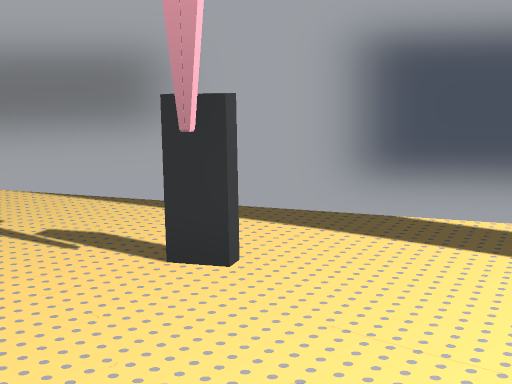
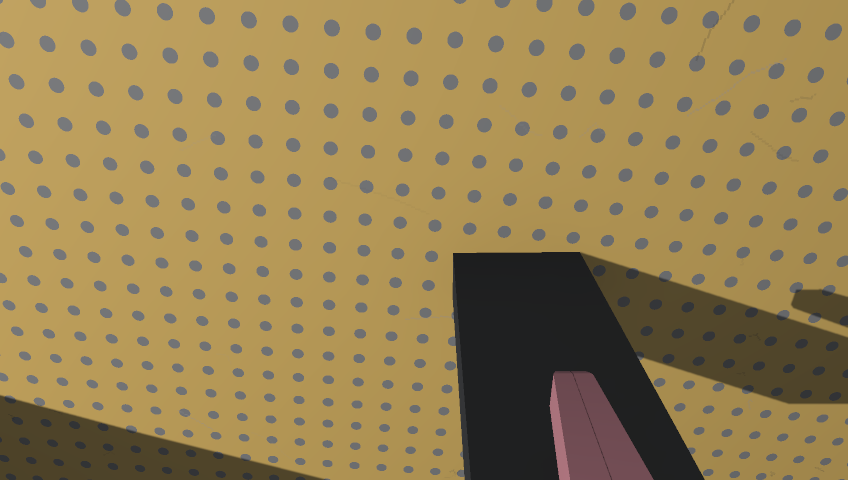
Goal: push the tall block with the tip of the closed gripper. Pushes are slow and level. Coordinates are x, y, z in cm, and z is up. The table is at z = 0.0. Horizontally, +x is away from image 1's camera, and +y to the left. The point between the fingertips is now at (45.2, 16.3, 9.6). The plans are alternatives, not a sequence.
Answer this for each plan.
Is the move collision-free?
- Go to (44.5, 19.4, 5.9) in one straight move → Yes
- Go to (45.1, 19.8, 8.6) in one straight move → Yes
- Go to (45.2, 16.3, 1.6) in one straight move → Yes
